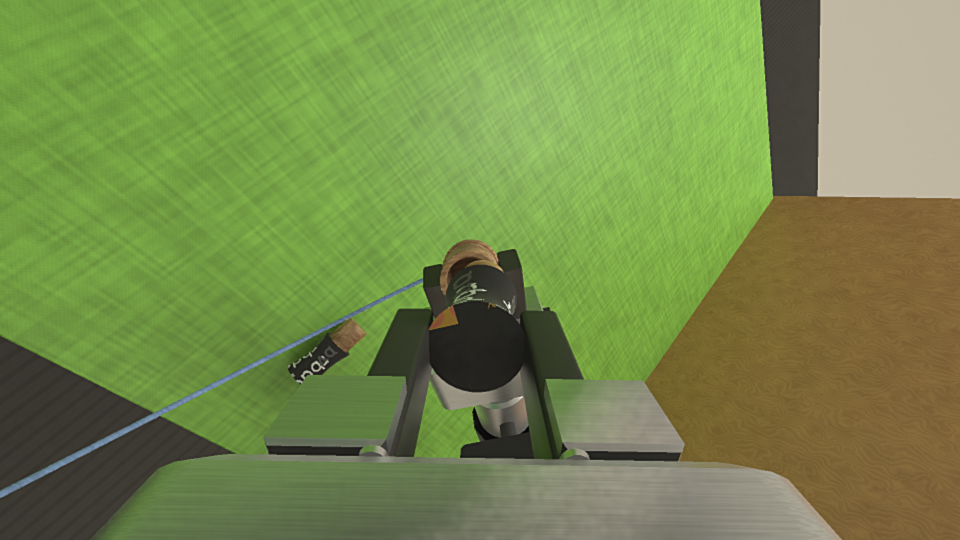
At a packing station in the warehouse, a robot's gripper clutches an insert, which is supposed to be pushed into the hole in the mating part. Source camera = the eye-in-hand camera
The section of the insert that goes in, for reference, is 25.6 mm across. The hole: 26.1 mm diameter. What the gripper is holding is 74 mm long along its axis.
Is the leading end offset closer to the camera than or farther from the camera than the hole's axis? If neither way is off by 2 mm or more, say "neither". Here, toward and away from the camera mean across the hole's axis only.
neither
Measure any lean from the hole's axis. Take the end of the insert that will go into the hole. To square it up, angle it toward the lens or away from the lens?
Away from the lens
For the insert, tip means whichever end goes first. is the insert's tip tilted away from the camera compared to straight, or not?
no
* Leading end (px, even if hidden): [482, 282]
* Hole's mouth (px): [469, 280]
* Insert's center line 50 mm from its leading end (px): [478, 319]
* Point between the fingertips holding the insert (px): [476, 334]
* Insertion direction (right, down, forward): [0.00, -0.24, 0.97]
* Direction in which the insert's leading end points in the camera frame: [0.04, -0.26, 0.96]
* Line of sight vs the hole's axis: 15.7°
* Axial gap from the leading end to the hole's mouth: 5.8 mm
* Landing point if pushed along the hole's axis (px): [482, 279]
